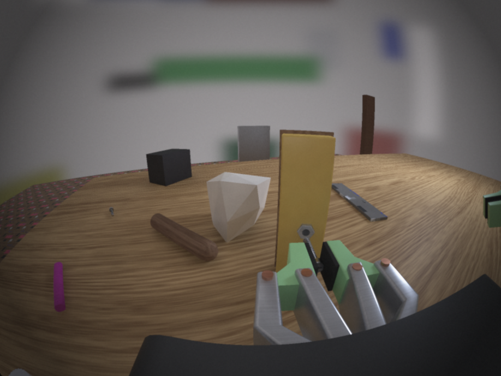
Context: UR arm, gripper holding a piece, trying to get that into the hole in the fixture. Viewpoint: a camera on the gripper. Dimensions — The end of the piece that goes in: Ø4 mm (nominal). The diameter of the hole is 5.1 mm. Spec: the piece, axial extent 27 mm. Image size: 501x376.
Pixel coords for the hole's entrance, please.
(305, 232)

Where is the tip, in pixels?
(306, 239)

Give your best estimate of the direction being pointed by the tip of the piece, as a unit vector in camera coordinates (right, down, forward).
[0.00, -0.28, 0.96]

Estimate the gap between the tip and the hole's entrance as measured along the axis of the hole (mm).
8 mm

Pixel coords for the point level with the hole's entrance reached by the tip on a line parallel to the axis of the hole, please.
(305, 233)

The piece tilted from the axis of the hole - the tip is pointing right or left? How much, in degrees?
Unclear from this view: probably between 41° left and 3° right. I'd look again from closer, or from another side.
